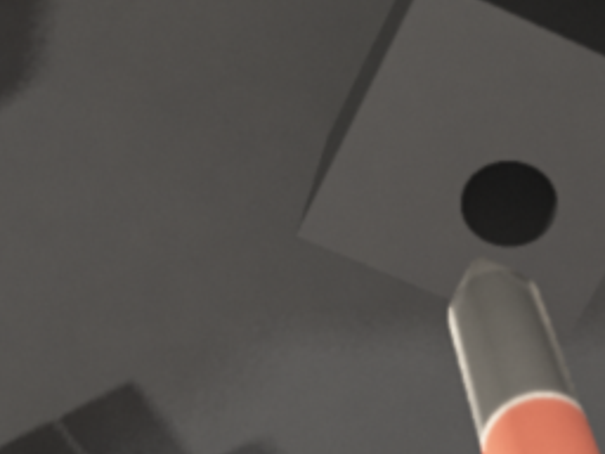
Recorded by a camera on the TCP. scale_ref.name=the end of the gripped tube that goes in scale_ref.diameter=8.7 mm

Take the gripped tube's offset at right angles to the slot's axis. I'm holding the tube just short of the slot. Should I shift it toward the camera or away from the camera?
I should shift it away from the camera.
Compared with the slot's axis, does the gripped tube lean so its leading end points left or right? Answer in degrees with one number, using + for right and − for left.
-12
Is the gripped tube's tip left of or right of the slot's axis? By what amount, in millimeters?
2 mm left
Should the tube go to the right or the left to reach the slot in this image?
The right
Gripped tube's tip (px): (481, 267)
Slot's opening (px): (509, 204)
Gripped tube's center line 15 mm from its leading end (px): (509, 354)
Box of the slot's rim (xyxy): [460, 160, 557, 247]
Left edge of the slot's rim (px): (460, 201)
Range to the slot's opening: 17.8 cm
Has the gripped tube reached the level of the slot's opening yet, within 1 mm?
No
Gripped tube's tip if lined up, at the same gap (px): (501, 333)
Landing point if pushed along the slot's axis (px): (491, 145)
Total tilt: 12°
